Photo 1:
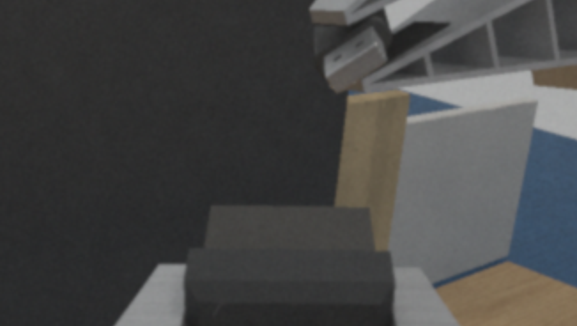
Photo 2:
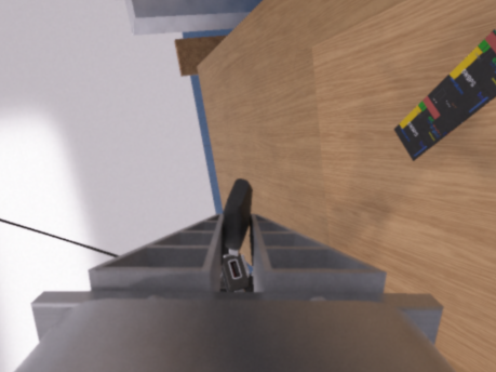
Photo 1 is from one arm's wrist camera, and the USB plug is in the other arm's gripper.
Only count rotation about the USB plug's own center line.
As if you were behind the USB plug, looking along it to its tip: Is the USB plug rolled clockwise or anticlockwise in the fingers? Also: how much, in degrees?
19° clockwise
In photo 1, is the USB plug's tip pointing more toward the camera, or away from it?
Toward
